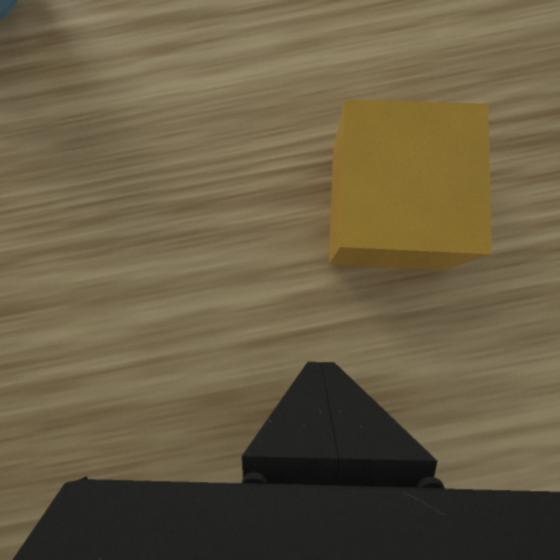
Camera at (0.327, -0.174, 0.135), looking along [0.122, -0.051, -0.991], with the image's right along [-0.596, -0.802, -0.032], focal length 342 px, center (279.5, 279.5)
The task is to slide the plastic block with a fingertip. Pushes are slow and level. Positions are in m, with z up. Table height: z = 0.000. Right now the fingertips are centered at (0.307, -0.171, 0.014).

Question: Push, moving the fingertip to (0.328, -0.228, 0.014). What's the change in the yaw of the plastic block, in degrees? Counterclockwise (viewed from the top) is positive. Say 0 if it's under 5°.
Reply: 9

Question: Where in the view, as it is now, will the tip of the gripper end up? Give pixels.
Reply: (410, 230)

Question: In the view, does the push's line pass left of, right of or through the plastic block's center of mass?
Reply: Right of it

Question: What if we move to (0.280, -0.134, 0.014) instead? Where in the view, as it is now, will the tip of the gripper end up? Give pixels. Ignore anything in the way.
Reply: (279, 514)
